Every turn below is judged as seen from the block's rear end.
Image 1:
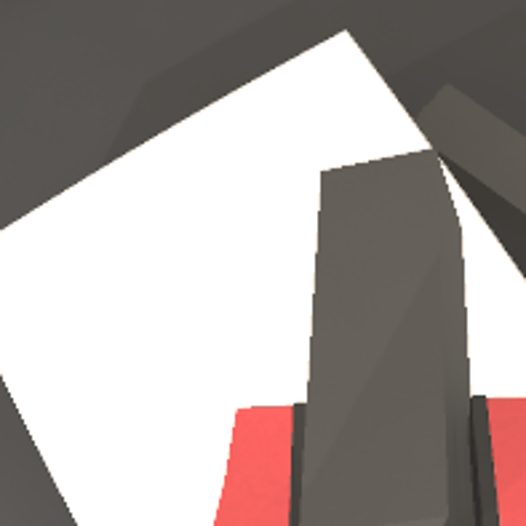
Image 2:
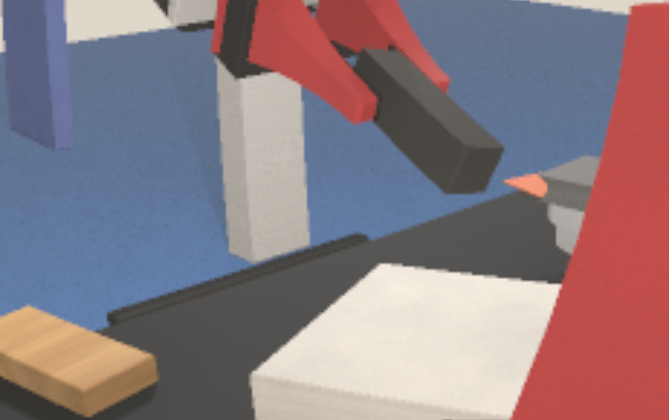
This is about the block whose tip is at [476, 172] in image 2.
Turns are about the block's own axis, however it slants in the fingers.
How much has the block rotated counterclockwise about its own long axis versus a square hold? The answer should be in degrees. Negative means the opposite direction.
14
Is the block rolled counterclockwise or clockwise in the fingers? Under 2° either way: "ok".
counterclockwise
